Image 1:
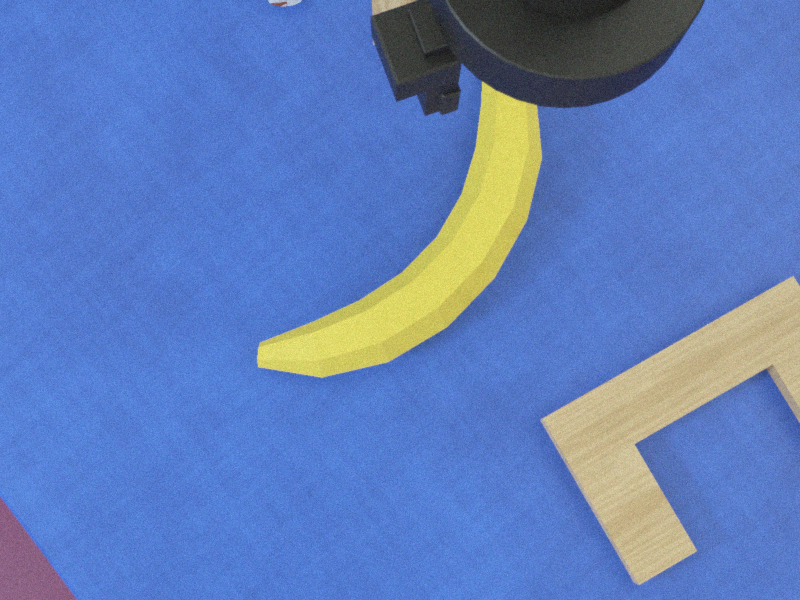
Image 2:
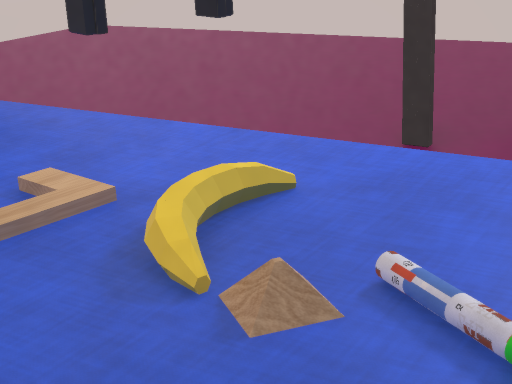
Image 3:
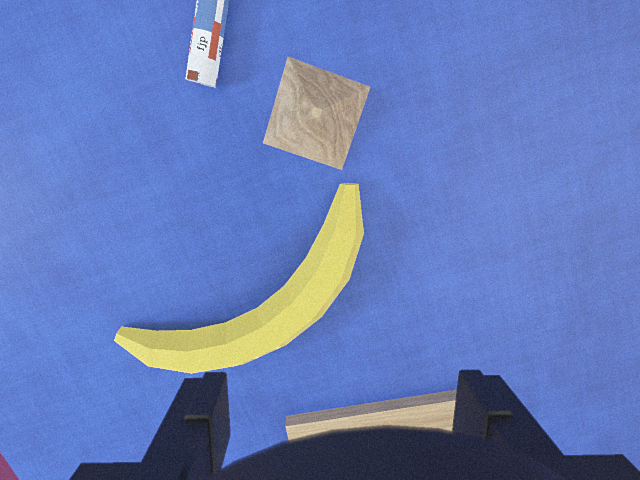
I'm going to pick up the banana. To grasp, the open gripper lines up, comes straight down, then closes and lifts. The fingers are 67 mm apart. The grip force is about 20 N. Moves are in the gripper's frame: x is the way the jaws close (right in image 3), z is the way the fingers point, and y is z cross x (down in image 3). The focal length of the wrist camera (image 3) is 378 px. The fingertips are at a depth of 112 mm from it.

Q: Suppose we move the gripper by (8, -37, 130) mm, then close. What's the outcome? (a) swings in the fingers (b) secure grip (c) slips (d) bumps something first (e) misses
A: b

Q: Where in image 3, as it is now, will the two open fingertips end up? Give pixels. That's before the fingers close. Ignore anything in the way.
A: (283, 205) and (393, 205)

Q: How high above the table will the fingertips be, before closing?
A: 7 mm

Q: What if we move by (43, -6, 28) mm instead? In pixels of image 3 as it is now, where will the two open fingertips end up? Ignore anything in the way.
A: (362, 335) and (543, 334)

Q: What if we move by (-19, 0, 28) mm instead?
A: (191, 352) and (374, 351)

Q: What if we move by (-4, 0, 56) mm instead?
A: (245, 317) and (397, 316)

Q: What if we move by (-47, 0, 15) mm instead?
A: (93, 375) and (297, 373)
